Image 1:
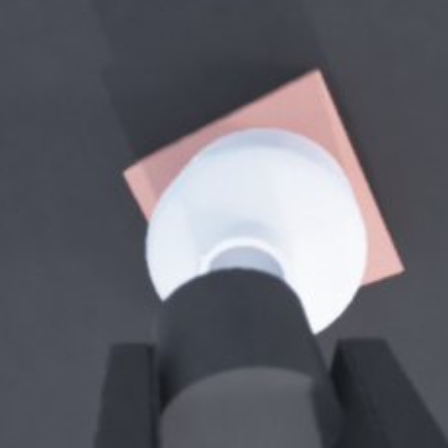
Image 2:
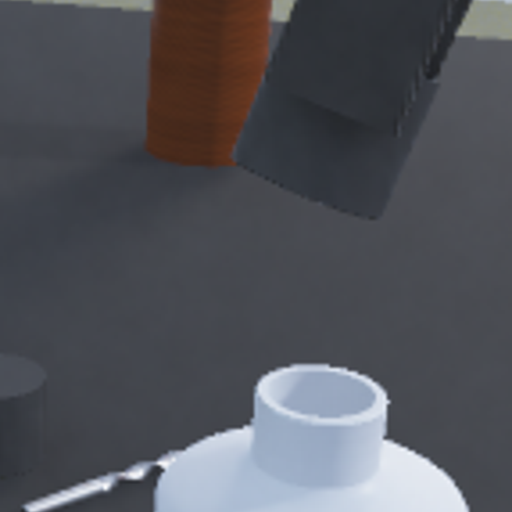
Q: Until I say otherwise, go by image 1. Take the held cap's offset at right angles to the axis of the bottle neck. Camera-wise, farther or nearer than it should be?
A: Nearer
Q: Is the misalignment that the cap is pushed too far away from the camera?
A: No
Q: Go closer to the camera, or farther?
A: Farther.
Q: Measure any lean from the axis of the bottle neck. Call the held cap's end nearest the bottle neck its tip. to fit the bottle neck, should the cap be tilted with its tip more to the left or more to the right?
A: right
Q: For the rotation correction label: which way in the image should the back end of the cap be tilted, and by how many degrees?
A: Left, 16°
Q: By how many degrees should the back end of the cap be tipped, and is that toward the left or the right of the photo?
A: 16°, toward the left.
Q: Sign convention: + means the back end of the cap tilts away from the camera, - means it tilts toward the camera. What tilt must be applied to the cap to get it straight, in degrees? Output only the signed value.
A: -14
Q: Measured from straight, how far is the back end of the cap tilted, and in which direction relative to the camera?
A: 14°, away from the camera
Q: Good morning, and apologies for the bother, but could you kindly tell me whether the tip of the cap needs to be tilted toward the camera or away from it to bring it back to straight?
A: Away
